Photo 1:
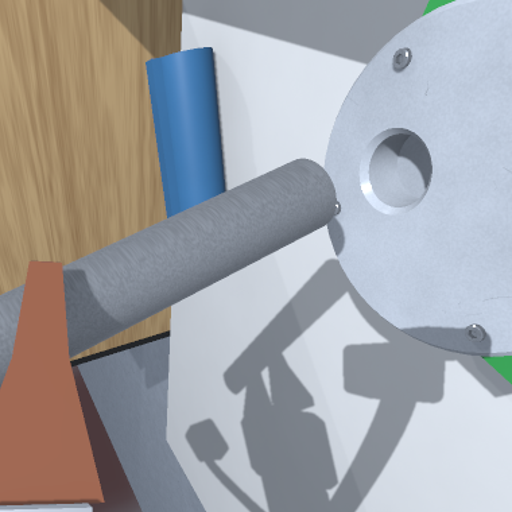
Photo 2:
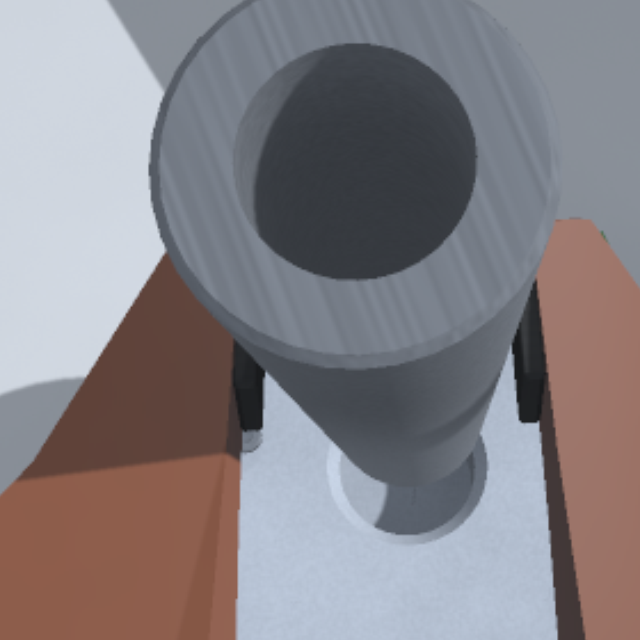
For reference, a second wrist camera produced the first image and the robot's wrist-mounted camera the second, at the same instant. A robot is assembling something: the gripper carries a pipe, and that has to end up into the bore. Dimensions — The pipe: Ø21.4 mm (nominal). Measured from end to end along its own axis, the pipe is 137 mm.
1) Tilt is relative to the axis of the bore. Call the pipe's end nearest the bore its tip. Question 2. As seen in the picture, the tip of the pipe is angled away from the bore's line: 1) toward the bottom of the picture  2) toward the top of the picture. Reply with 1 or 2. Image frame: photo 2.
2
